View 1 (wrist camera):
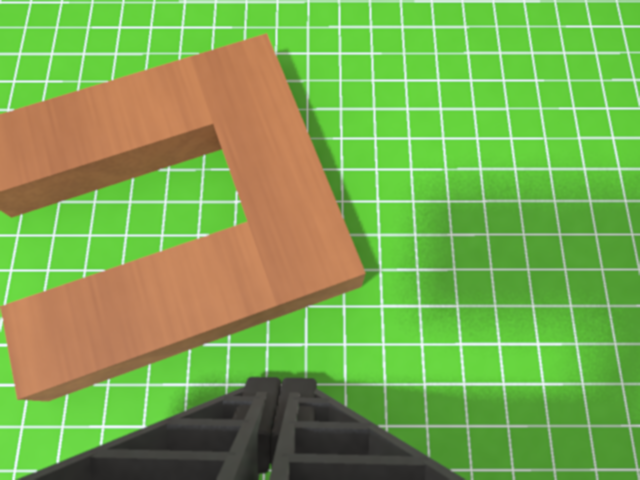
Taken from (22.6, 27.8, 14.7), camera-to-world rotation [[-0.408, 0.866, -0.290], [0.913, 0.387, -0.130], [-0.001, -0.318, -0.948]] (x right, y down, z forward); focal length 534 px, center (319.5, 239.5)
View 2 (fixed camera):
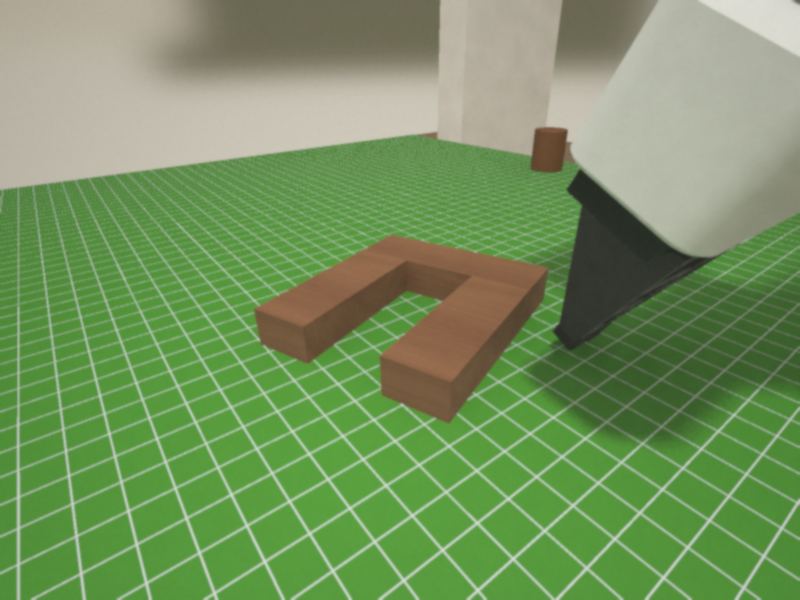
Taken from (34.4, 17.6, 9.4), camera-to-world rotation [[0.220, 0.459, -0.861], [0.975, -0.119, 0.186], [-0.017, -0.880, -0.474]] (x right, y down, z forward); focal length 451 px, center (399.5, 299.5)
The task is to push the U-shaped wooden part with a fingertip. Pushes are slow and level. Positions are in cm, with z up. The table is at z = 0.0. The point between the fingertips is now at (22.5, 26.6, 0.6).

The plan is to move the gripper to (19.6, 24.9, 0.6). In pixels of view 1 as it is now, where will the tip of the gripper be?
(270, 267)

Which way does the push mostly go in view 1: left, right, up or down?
up

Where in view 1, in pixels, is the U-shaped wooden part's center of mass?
(181, 200)

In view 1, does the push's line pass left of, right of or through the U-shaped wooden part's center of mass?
Right of it

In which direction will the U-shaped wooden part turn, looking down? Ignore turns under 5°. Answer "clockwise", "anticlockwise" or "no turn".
anticlockwise
